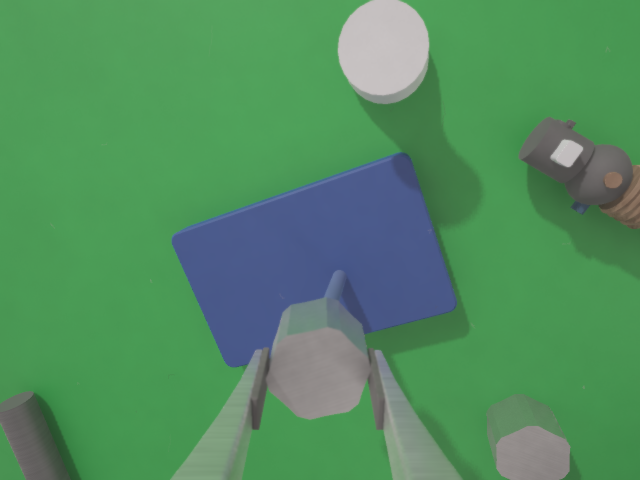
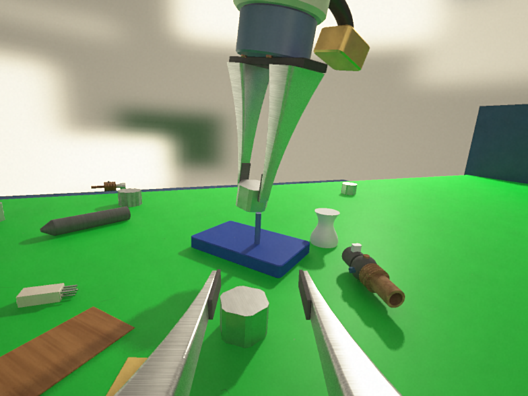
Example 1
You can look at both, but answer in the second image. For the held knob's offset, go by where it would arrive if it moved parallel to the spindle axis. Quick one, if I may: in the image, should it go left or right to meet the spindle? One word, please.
right

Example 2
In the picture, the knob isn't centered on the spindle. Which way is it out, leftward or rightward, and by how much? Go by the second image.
Leftward, 7 mm

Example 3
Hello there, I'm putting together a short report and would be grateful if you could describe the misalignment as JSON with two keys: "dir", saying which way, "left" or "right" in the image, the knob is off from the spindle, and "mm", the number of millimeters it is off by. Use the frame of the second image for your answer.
{"dir": "left", "mm": 7}

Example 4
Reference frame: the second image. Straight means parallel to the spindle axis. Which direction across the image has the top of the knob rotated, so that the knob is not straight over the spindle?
Right

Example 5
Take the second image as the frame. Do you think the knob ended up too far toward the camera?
Yes

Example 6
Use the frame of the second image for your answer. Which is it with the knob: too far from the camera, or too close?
Too close to the camera, 3 mm.

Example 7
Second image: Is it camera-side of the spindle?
Yes.

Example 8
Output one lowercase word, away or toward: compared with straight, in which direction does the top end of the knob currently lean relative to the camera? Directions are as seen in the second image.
toward

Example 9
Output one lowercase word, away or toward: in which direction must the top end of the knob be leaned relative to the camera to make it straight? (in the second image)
away
